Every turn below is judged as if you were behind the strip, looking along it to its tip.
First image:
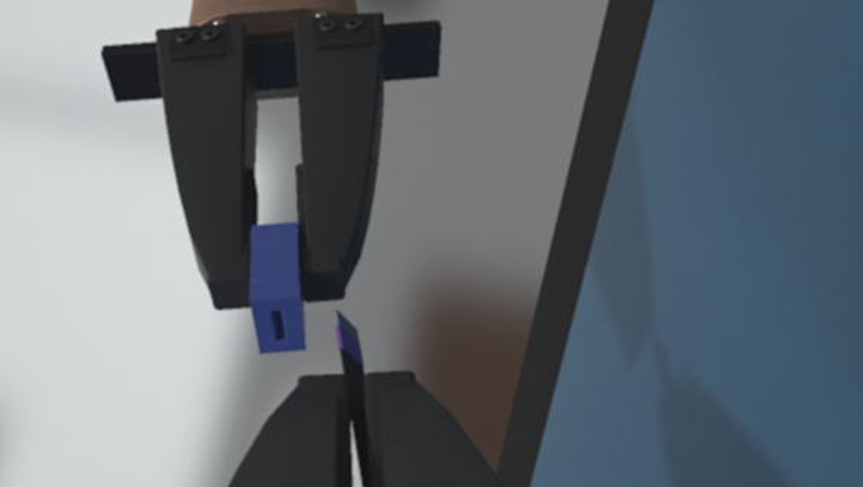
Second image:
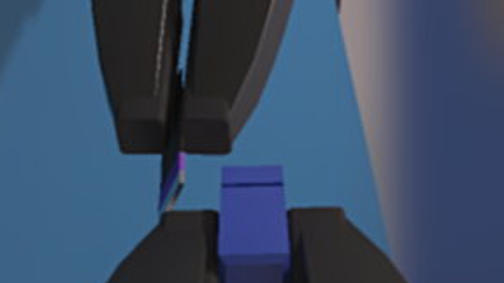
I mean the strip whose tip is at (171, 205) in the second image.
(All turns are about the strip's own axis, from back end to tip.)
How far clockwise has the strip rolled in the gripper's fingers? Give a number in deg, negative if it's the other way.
-26.0
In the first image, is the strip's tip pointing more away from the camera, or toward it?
Away
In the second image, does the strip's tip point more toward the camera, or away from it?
Toward
